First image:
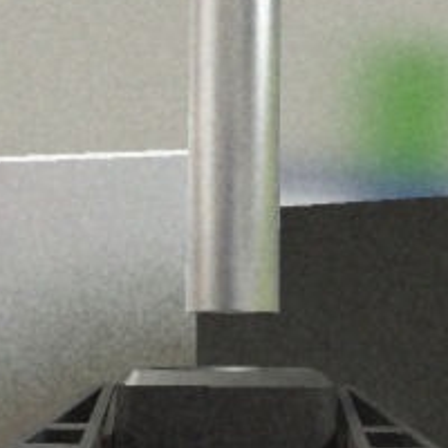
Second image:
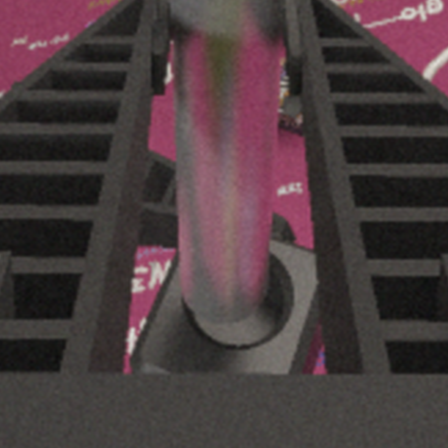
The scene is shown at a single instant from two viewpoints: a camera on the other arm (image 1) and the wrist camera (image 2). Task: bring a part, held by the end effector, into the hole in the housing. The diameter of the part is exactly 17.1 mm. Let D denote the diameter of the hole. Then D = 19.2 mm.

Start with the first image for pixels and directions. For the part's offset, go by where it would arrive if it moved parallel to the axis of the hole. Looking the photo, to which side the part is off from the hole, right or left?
Right
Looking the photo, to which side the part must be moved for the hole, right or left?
Left
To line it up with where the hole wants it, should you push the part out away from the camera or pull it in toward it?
Push out
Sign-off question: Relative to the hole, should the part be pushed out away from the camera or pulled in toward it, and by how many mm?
Out away from the camera, 1.7 mm
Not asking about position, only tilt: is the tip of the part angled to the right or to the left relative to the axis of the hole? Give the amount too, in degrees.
0.0 degrees
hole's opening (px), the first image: [210, 368]
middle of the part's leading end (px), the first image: [232, 312]
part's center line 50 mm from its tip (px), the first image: [235, 45]
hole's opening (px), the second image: [237, 293]
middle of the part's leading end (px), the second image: [224, 281]
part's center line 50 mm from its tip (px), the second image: [226, 129]
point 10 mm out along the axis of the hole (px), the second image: [238, 268]
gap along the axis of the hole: 10.5 mm
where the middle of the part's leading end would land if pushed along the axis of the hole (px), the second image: [223, 308]
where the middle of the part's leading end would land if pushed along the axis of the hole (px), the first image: [231, 369]
